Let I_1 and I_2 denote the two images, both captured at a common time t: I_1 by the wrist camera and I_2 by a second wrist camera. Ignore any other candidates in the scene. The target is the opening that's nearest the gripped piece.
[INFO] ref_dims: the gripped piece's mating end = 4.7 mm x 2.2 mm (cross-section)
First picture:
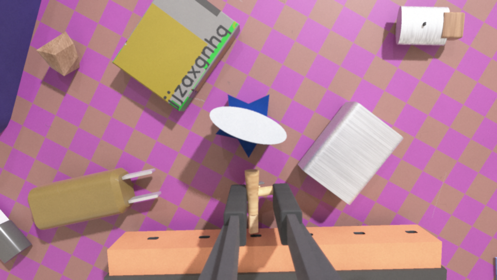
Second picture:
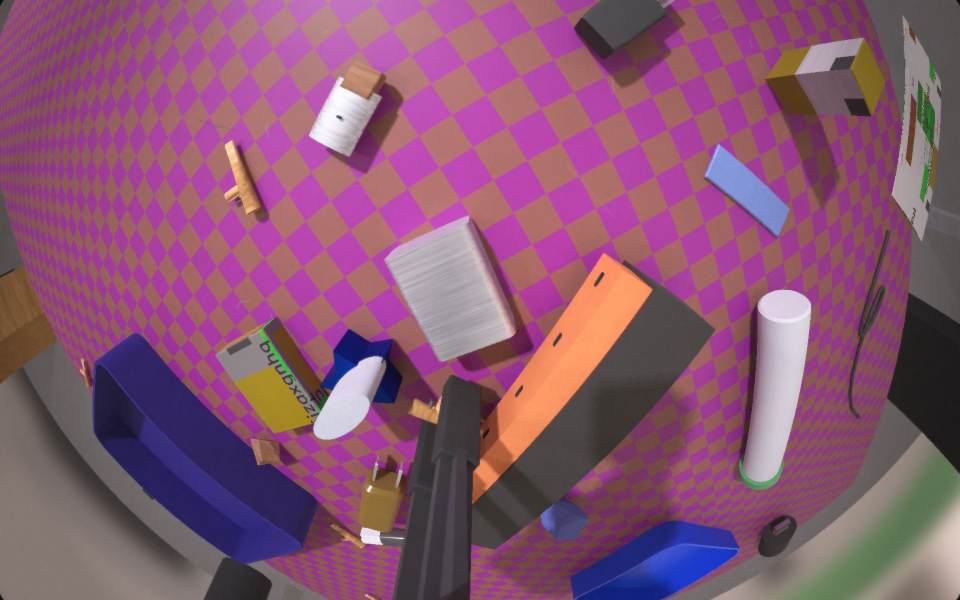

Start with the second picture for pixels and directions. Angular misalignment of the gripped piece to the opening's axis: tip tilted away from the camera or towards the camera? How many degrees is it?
0°

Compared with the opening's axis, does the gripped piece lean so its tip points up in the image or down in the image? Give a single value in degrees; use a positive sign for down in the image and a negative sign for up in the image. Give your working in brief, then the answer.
Tip at (480, 434)
30 mm back along its center line: (414, 407)
If it were straight, that would be at (414, 407)
The difference has a component of 0.0 px up in the image
At about 2.45 px/mm, that's 0.0 / 2.45 = 0.0 mm
Its back end leans asin(0.0 / 30) = 0° that way
So: 0
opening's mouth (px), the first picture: (255, 235)
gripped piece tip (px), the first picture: (253, 232)
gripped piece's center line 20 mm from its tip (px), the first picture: (252, 193)
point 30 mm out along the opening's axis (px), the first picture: (254, 177)
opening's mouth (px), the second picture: (486, 433)
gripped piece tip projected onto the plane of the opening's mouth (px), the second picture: (484, 436)
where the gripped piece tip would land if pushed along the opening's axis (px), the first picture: (253, 236)
